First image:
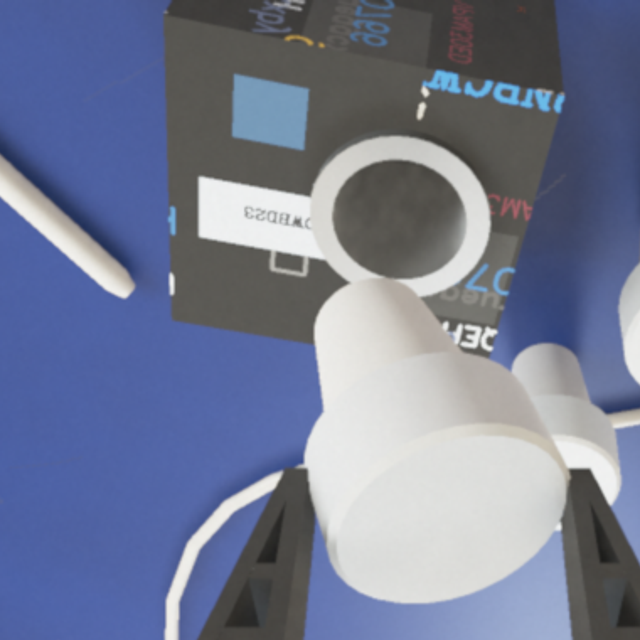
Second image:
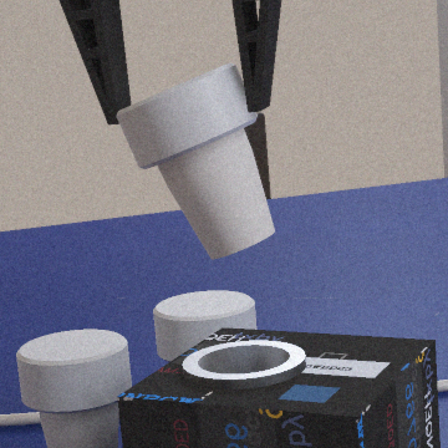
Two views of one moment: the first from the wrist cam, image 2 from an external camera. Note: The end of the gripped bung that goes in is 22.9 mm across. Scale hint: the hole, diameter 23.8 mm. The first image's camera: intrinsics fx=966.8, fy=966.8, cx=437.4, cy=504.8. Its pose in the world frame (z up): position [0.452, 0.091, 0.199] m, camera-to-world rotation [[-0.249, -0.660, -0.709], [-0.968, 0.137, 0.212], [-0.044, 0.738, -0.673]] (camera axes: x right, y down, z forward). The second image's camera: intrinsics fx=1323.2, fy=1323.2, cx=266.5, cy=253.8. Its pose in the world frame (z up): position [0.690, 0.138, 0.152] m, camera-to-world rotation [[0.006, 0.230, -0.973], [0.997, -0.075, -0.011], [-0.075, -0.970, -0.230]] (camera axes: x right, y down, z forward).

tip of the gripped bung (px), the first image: [370, 326]
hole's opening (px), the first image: [399, 222]
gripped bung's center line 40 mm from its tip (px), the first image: [447, 510]
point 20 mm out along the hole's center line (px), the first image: [390, 289]
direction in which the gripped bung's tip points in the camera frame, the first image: [-0.29, -0.71, 0.65]
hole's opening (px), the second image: [243, 359]
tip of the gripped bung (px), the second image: [242, 244]
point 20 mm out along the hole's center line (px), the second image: [237, 283]
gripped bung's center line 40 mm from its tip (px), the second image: [178, 97]
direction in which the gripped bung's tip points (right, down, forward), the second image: [0.39, 0.91, 0.14]
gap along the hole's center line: 30.2 mm
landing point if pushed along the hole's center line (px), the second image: [252, 359]
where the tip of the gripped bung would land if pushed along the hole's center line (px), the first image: [386, 220]
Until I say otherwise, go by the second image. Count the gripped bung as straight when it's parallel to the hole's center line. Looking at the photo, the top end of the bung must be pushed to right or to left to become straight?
right
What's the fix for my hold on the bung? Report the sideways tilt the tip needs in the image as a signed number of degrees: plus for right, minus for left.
-19°
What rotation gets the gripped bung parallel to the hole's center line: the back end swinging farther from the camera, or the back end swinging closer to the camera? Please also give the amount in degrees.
closer, 5°
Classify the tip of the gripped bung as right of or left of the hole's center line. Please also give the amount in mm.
right, 2.2 mm
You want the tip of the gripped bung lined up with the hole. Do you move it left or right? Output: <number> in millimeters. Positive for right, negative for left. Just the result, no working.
-2.2
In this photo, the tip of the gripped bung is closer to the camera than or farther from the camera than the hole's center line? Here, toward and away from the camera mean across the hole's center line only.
closer
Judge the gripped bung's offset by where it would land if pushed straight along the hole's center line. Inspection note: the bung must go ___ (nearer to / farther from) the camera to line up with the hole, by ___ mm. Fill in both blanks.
Farther from, 0.9 mm
